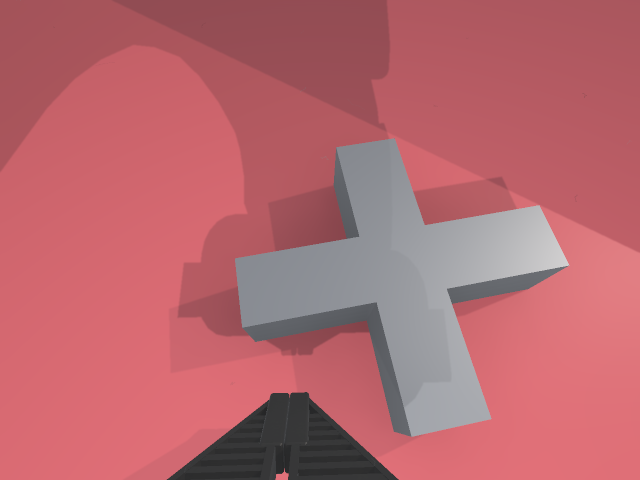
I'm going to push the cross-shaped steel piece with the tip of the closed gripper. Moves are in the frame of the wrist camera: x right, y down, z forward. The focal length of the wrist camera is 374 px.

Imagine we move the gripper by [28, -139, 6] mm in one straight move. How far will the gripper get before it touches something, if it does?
All the way
